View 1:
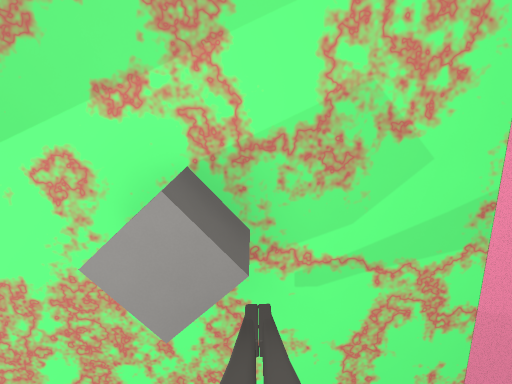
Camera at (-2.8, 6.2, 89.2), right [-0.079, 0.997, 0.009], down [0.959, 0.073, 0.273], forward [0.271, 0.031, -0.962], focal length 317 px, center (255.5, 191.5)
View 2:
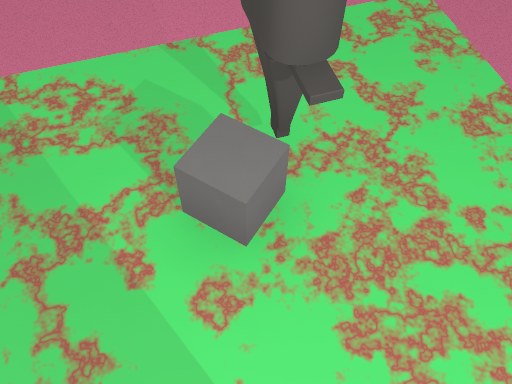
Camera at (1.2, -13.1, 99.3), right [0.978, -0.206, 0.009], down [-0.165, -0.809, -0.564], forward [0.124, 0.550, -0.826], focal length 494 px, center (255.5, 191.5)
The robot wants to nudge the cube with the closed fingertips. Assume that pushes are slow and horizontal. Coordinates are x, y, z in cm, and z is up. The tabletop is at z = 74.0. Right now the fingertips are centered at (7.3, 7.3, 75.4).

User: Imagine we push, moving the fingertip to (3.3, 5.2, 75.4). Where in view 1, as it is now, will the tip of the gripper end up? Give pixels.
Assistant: (221, 235)

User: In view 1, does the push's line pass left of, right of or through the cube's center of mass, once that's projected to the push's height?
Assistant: Right of it

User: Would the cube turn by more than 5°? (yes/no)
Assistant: yes

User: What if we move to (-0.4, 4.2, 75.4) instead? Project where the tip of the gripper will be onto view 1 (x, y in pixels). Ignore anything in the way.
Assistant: (203, 155)

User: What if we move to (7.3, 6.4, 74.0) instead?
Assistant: (242, 294)

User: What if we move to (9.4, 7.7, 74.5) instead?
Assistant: (263, 334)
